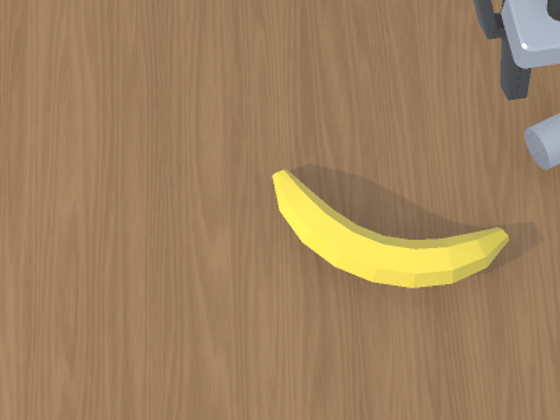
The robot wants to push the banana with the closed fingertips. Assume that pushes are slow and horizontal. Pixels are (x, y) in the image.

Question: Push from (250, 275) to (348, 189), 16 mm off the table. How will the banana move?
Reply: It slides, and turns clockwise by about 35° (seen from above).
